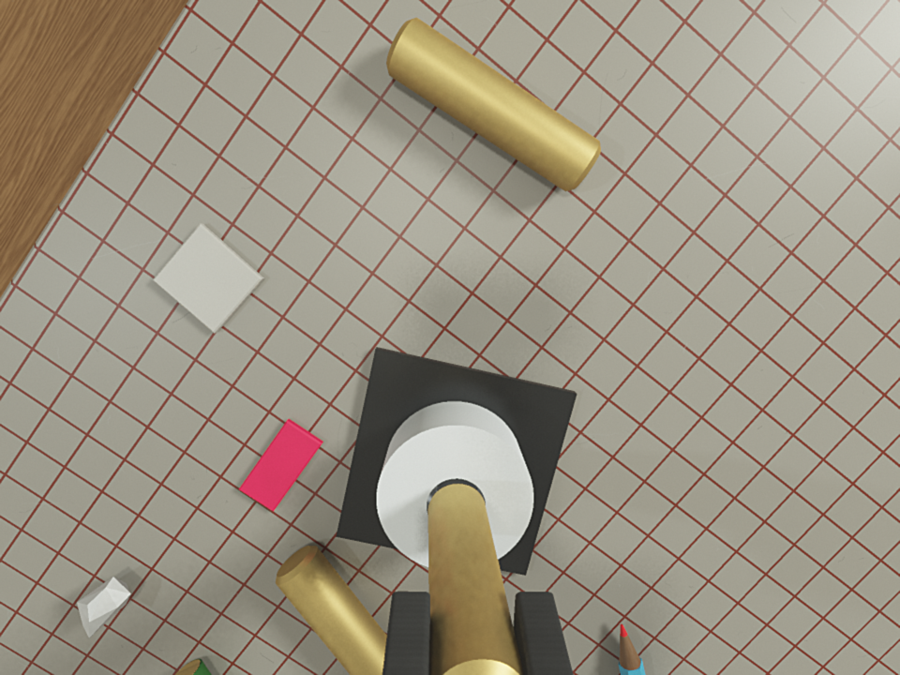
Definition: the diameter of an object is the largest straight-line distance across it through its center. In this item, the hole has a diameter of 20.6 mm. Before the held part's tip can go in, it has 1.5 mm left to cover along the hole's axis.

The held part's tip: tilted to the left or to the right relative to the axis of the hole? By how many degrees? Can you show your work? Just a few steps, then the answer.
Tip at (456, 507)
50 mm back along its center line: (469, 613)
If it were straight, that would be at (461, 610)
The difference has a component of 7.4 px to the right
At about 4.08 px/mm, that's 7.4 / 4.08 = 1.8 mm
Its tail end leans asin(1.8 / 50) = 2° that way, so its tip points to the left
So: 2 deg left
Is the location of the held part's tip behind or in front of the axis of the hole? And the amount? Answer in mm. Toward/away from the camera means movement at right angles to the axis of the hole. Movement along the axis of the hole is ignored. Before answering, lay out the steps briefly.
Tip at (456, 507), hole at (456, 506)
Gap along the axis ≈ 1.5 mm
Pushed straight in, it lands at (456, 505)
Its miss has a component of 0.6 px toward the viewer
Scale that way ≈ 2.69 px/mm
Offset = 0.6 / 2.69 = 0.2 mm
So: 0.2 mm in front
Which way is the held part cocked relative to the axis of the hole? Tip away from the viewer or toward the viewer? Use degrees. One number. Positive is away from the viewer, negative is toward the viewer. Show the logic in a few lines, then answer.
If it were straight, the held part would be seen about 28° from end-on
It's seen about 30° from end-on
Its tail end leans 30 - 28 = 2° away from the viewer, so its tip points toward the viewer
So: -2
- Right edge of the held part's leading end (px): (479, 506)
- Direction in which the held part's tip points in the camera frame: [-0.05, -0.18, 0.98]
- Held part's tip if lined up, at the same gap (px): (456, 508)
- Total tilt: 2 deg
